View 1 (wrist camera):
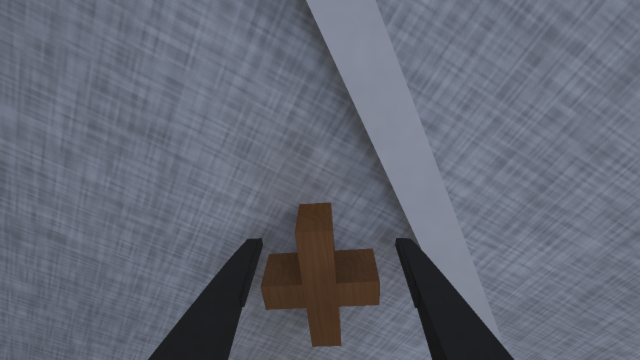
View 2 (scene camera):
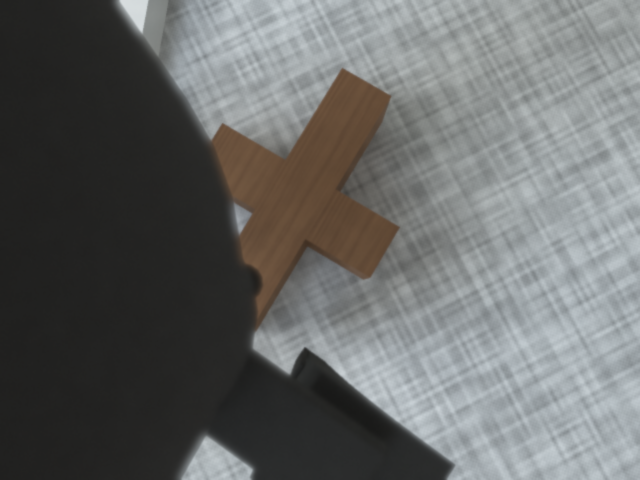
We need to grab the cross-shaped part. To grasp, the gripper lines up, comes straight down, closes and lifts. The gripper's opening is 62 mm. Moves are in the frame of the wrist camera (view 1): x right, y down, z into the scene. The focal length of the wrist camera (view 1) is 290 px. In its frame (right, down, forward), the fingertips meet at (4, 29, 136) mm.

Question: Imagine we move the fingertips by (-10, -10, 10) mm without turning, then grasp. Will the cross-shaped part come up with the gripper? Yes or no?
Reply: Yes

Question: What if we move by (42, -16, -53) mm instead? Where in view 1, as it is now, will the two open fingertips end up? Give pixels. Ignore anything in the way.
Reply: (371, 226) and (592, 226)
